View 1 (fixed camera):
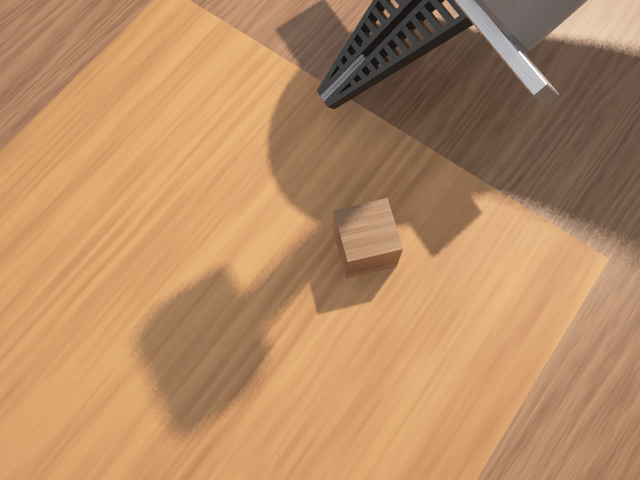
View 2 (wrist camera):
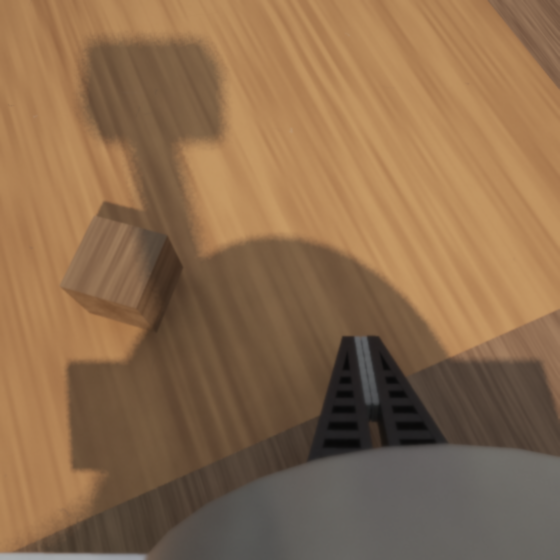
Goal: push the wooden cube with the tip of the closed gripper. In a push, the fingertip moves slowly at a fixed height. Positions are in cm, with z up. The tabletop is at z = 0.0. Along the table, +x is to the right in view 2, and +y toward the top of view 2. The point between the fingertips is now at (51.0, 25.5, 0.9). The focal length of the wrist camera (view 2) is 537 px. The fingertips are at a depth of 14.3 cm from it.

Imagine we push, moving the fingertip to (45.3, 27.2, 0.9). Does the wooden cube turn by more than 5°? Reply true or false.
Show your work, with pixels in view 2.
The push goes from (359, 344) to (153, 286).
In view 2, it goes mostly left.
The center of mass is at (126, 276).
The push's line passes through the center of mass.
Pushing left, through the center of mass, slides it with almost no turn.
Answer: false
